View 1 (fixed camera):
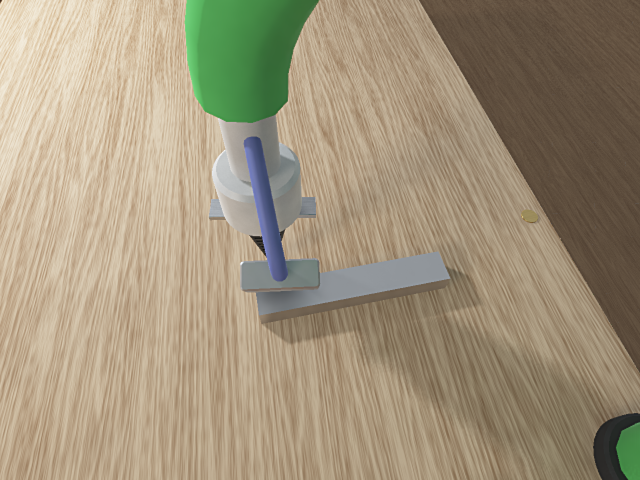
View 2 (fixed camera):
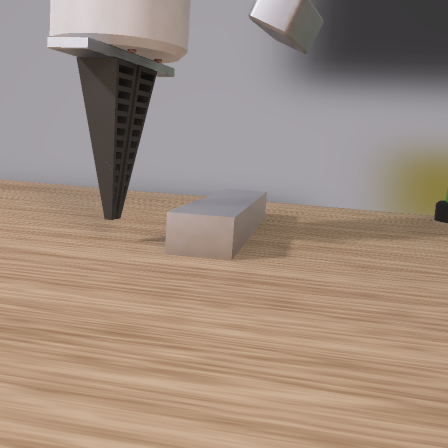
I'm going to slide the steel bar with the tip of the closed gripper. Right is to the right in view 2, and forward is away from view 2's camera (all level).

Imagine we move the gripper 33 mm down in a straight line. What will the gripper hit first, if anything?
The table
